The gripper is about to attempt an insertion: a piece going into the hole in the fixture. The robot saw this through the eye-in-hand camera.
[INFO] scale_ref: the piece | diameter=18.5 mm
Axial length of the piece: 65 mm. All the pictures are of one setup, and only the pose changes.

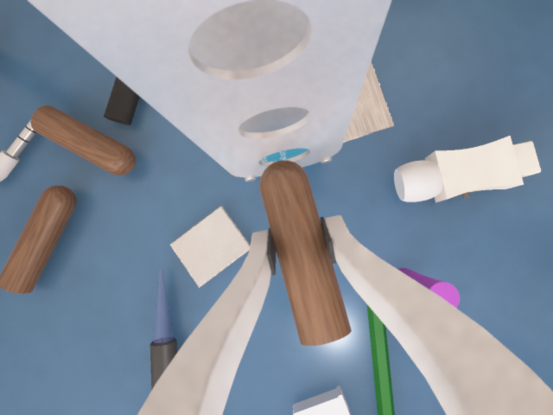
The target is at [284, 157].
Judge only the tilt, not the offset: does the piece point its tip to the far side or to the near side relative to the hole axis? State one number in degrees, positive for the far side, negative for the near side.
0

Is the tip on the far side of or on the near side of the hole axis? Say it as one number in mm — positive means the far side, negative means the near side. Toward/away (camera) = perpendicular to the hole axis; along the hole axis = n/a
0.9

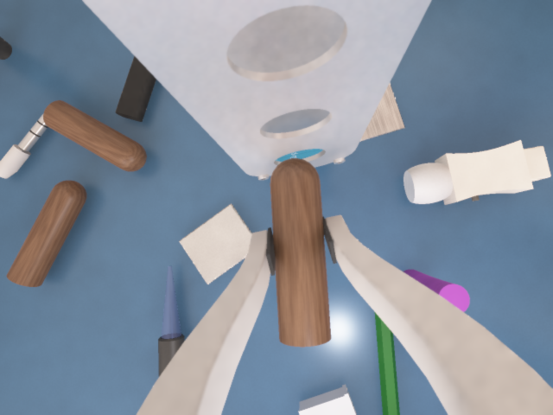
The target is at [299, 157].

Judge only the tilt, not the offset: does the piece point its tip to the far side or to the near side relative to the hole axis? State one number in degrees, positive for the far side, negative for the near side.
-1

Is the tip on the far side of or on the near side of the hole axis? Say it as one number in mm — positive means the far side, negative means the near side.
-1.6

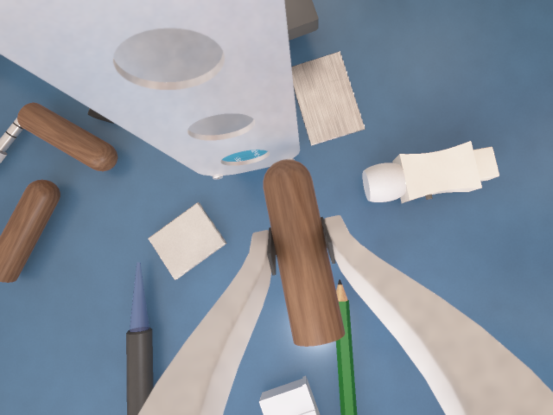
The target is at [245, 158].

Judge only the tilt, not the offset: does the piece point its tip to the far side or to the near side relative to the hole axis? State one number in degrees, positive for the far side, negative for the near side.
0

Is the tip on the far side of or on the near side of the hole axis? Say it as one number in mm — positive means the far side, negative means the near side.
-7.6

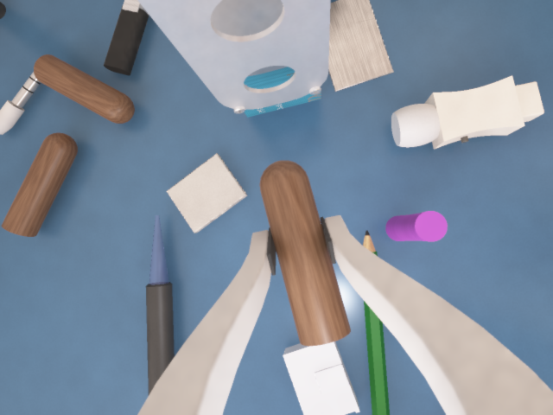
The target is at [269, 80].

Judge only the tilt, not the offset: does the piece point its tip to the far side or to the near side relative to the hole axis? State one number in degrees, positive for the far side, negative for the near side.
0

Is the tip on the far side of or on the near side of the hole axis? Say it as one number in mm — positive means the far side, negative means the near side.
4.4

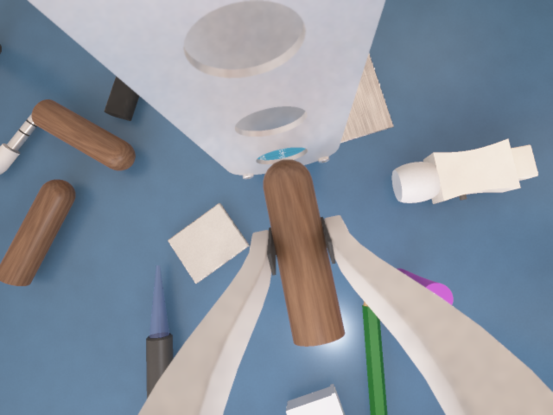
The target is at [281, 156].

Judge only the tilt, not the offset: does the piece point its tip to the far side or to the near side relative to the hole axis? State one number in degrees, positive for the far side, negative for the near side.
0

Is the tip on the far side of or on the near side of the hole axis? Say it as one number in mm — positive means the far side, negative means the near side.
0.0

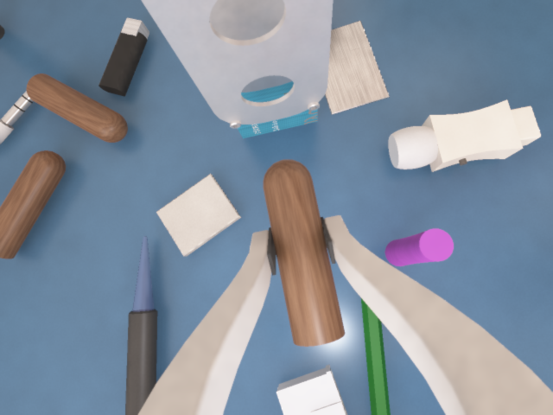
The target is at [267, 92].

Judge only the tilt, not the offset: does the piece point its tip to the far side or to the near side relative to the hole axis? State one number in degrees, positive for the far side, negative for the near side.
-5

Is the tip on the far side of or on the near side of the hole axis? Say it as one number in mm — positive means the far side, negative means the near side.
9.3

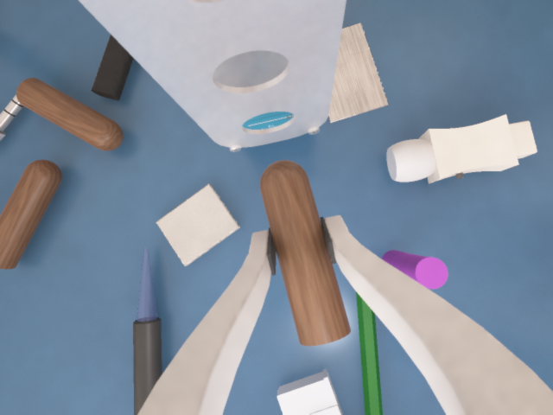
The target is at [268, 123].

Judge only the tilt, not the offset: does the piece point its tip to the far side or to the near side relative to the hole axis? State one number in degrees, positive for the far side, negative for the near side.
1

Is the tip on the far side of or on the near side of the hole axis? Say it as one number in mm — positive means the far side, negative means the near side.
7.2

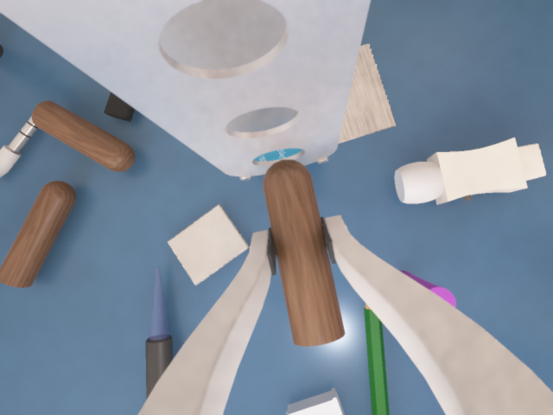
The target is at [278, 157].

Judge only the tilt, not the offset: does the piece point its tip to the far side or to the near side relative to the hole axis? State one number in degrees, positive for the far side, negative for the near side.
0

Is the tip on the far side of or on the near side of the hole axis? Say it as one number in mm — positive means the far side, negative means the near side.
2.9
